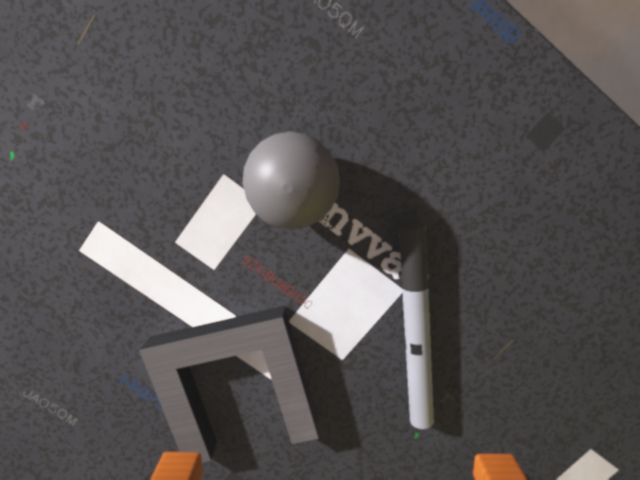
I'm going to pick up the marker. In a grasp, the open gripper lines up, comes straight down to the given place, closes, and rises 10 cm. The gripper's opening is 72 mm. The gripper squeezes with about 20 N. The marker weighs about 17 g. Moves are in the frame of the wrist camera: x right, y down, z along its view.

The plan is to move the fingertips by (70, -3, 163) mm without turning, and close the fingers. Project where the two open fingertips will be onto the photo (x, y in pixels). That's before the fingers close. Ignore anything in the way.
(378, 325) and (488, 326)

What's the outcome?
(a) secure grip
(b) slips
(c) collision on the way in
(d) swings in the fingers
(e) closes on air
a

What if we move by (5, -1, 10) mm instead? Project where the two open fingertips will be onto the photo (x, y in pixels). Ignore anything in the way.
(230, 441) and (480, 443)

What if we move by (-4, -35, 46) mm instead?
(225, 305) and (416, 306)

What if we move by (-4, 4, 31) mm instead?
(217, 426) and (429, 427)

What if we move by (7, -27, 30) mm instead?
(248, 334) and (462, 335)

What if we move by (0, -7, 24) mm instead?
(223, 400) and (446, 401)

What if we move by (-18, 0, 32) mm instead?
(176, 413) and (386, 414)
